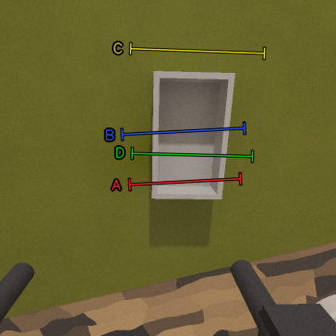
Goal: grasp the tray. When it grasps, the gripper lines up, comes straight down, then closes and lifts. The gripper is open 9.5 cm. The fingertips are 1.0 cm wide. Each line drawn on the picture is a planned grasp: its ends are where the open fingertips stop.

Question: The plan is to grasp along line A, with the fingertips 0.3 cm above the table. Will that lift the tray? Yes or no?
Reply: Yes
